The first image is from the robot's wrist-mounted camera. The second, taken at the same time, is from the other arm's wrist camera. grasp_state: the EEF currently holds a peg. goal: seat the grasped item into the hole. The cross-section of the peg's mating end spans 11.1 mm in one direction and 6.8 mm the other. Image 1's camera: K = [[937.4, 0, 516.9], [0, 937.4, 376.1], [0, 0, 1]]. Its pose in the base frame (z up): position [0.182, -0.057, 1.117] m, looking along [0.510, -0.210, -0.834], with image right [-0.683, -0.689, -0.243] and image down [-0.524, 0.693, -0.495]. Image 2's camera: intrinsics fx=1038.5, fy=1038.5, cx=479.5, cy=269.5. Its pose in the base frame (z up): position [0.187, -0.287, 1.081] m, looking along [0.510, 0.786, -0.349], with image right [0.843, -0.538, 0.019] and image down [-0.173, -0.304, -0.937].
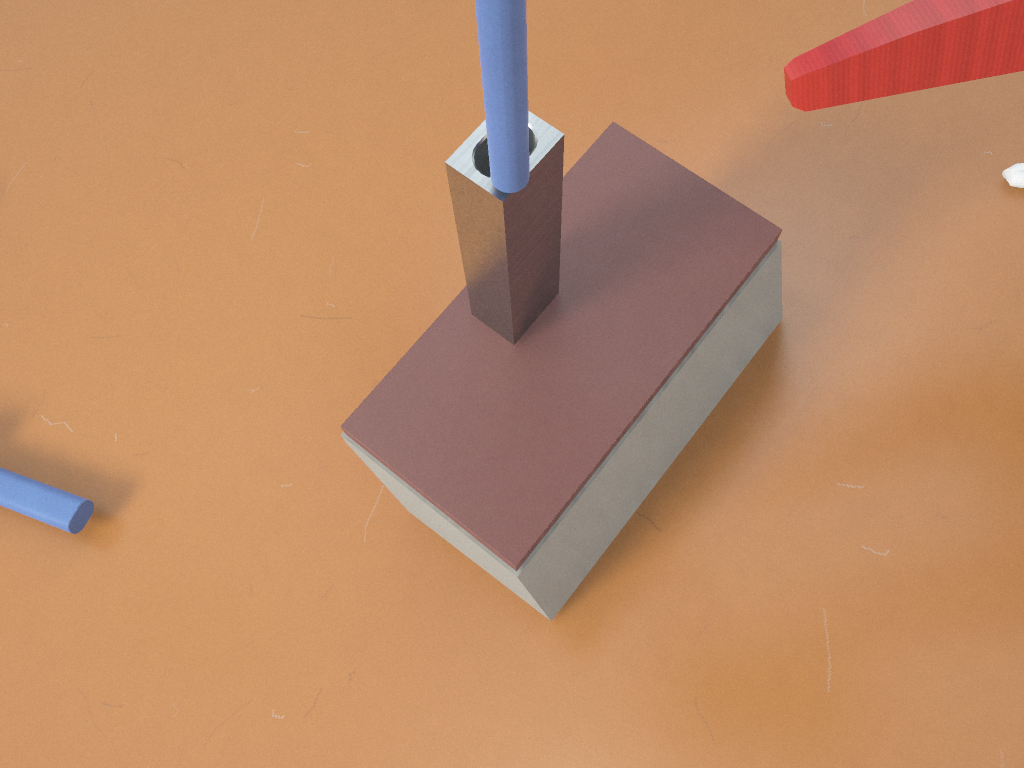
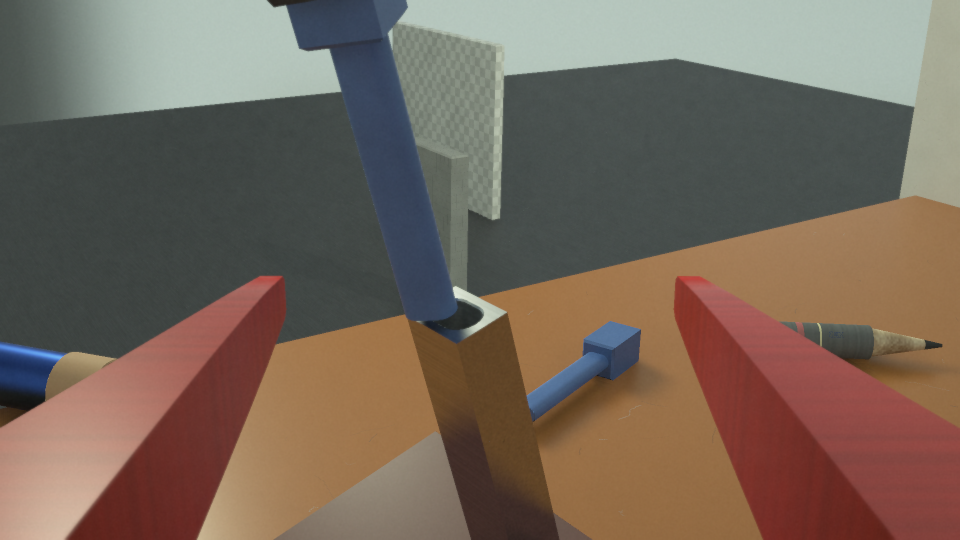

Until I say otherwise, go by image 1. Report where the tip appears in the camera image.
(510, 166)
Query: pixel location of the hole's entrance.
(504, 148)
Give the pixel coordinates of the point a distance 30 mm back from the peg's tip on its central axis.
(503, 50)
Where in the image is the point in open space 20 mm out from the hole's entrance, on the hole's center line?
(499, 75)
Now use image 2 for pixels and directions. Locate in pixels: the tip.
(431, 311)
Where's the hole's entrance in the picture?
(456, 313)
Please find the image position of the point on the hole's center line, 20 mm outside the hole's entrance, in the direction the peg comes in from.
(434, 229)
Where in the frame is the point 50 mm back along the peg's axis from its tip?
(370, 85)
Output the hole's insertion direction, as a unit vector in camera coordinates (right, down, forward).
[0.20, 0.84, 0.50]
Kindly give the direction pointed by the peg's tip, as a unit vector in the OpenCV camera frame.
[0.20, 0.84, 0.50]
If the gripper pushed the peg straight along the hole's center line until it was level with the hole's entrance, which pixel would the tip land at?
(433, 317)
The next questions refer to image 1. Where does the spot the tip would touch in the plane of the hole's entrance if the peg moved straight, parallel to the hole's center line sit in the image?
(510, 170)
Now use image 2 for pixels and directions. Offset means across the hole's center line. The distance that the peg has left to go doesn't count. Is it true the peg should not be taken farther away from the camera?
Yes
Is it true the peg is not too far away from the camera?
No
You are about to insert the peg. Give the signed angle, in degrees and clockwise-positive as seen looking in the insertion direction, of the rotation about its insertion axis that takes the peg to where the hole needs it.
+39°
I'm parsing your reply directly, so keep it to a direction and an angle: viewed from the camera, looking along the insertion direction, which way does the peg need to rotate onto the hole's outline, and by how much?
clockwise 39°
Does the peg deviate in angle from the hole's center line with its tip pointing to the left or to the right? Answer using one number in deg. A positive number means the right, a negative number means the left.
0
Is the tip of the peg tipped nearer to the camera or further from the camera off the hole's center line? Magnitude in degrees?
0°
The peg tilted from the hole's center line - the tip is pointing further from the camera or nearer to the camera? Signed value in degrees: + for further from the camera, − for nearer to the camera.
0
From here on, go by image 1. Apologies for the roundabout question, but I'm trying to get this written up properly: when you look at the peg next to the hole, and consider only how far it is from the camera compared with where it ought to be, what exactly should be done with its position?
Move it farther from the camera
